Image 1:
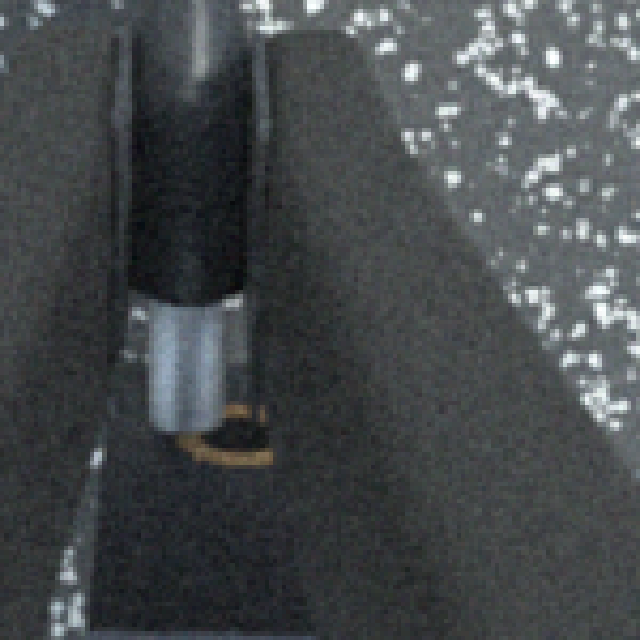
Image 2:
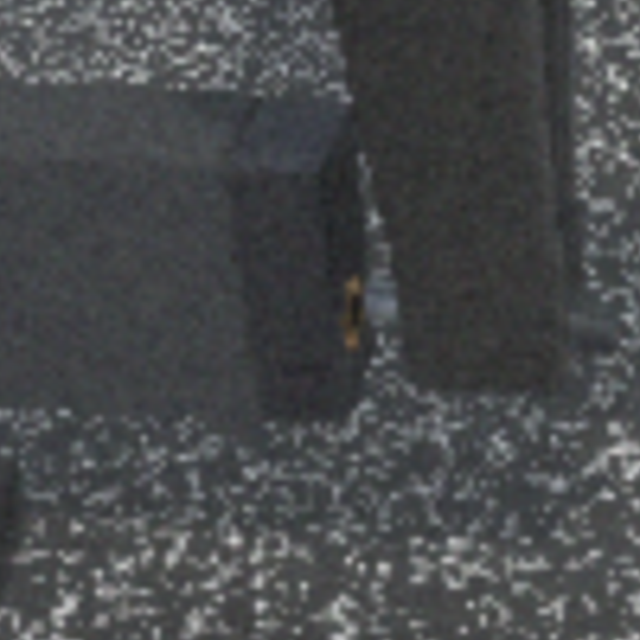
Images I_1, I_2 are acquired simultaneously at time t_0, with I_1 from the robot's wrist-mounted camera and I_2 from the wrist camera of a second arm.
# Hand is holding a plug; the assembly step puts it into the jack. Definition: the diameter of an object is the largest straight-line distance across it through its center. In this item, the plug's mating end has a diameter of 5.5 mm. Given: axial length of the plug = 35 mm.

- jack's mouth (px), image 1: (241, 435)
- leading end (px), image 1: (185, 429)
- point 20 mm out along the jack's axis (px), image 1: (248, 179)
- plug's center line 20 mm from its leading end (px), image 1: (189, 165)
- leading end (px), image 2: (362, 297)
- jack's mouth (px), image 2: (352, 313)
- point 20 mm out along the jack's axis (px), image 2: (498, 323)
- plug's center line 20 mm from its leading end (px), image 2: (505, 318)
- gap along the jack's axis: 0 mm
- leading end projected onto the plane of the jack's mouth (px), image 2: (359, 297)
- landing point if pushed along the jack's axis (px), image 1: (185, 433)
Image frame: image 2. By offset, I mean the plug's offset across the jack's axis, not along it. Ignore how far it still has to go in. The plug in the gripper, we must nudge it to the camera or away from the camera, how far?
To the camera, 3 mm.
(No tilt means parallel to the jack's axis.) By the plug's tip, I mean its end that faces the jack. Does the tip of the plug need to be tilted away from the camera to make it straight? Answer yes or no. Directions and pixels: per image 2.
yes
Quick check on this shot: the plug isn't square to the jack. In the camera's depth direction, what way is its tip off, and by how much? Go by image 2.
Toward the camera, 3°
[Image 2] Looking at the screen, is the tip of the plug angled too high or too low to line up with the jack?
Too high
